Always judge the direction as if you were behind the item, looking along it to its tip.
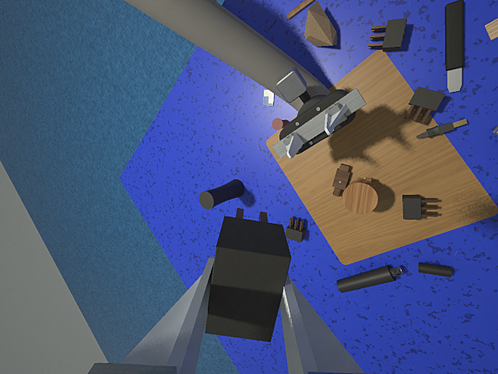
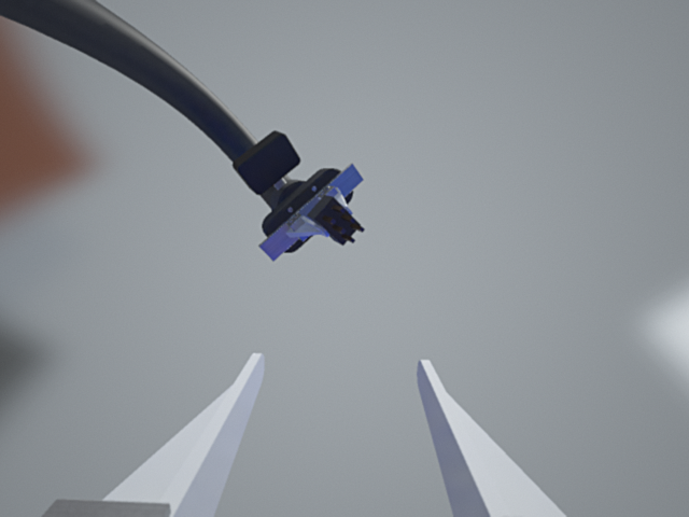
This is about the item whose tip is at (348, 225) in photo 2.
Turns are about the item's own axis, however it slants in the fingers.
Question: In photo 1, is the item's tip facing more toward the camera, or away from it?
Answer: away

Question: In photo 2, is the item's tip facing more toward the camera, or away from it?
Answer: toward

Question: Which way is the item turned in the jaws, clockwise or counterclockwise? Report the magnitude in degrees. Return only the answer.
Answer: clockwise, 7.0 degrees

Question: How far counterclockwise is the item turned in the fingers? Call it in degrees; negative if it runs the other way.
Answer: -7.0
